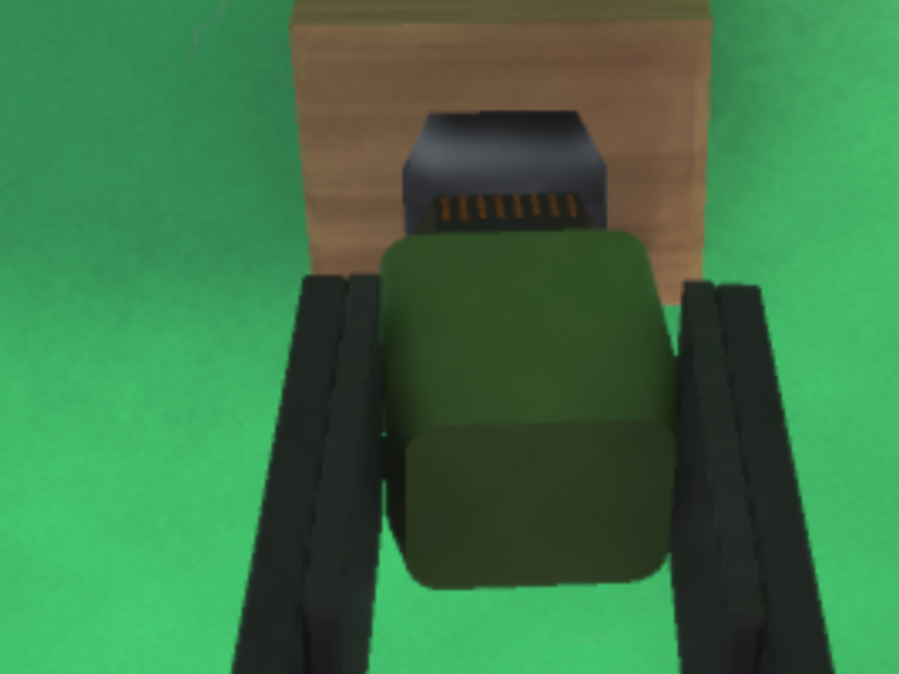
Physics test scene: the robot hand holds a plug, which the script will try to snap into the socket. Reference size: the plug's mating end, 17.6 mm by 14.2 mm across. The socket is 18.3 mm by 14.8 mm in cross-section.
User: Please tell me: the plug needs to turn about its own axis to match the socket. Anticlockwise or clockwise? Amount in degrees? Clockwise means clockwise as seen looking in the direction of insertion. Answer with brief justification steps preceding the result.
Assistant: Across its tip, its midline runs from [403, 265] to [606, 259]
Matched to the socket, that would run from [403, 268] to [606, 256]
So it's rolled about 2° clockwise
Answer: anticlockwise, 2°
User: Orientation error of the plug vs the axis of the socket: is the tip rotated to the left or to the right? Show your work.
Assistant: Tip at [505, 262]
30 mm back along its center line: [537, 493]
If it were straight, that would be at [501, 494]
The difference has a component of 36.4 px to the right
At about 13.8 px/mm, that's 36.4 / 13.8 = 2.6 mm
Its back end leans asin(2.6 / 30) = 5° that way, so its tip points to the left
Answer: left
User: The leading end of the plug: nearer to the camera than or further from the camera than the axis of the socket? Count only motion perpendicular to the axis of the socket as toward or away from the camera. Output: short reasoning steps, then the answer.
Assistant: Tip at [505, 262], socket at [504, 183]
Gap along the axis ≈ 7.2 mm
Pushed straight in, it lands at [505, 218]
Its miss has a component of 34.1 px further from the camera
Scale that way ≈ 9.47 px/mm
Offset = 34.1 / 9.47 = 3.6 mm
Answer: further
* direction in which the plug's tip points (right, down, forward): [-0.08, -0.50, 0.86]
